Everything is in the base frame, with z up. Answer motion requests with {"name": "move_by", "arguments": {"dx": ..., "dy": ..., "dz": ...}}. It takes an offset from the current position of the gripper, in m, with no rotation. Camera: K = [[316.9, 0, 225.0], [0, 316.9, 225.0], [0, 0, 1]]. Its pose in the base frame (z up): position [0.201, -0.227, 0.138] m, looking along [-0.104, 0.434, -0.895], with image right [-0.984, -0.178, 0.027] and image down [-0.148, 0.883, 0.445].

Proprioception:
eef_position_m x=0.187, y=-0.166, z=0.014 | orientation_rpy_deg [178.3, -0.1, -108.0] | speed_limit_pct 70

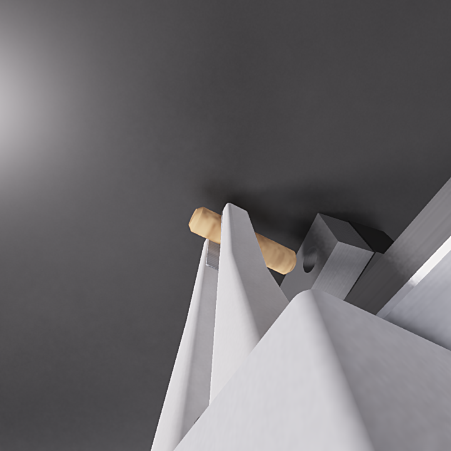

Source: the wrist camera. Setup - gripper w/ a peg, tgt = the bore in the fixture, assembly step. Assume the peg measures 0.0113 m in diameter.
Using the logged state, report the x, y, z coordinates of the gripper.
x=0.187, y=-0.166, z=0.014
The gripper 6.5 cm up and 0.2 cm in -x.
{"name": "move_by", "arguments": {"dx": -0.002, "dy": 0.000, "dz": 0.065}}
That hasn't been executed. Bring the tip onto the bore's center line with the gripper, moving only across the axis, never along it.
{"name": "move_by", "arguments": {"dx": 0.000, "dy": -0.002, "dz": -0.005}}
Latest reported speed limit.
70%
